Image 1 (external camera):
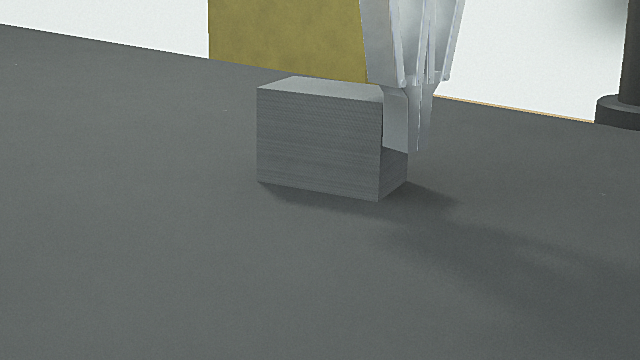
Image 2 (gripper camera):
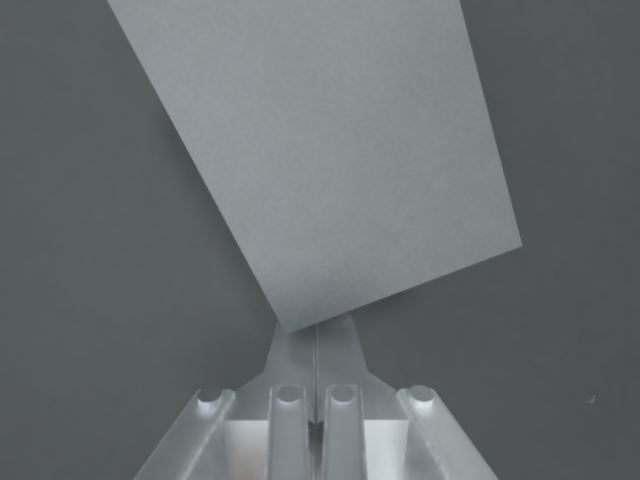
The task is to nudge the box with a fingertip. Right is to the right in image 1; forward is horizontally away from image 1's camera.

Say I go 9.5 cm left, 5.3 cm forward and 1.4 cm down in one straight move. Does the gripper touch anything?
Yes.
